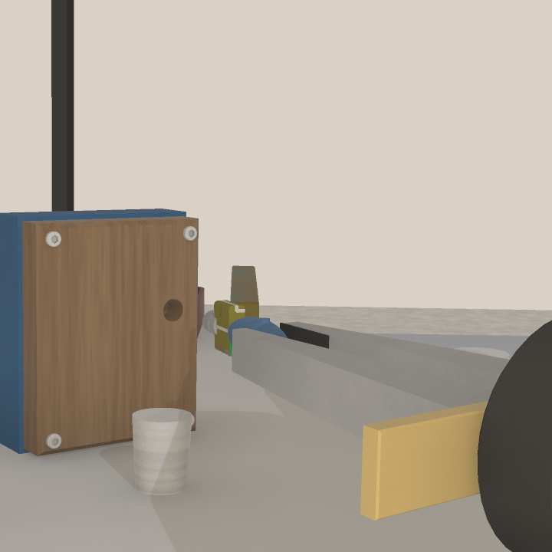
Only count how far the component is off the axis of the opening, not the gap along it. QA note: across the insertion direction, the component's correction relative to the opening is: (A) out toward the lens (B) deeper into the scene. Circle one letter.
A
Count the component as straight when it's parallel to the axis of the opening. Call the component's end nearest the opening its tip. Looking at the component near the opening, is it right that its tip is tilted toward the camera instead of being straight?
No
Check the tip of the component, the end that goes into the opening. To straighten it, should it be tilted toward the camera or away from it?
Toward the camera
